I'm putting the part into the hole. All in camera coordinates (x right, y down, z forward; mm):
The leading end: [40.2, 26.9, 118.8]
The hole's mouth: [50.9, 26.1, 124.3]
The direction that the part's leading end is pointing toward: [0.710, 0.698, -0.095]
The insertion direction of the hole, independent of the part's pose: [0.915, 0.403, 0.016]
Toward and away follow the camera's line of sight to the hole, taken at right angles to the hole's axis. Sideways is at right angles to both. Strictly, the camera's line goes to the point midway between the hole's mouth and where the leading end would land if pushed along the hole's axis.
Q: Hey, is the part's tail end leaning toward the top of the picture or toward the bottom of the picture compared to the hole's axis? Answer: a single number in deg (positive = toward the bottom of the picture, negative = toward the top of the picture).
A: -21
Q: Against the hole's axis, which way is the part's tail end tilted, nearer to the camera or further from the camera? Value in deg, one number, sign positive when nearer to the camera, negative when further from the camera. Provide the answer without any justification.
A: -6
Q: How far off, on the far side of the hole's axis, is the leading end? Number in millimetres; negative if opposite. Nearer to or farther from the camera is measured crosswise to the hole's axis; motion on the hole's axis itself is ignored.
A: -5.2
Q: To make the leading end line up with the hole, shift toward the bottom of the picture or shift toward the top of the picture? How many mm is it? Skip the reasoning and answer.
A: 5.4 mm up
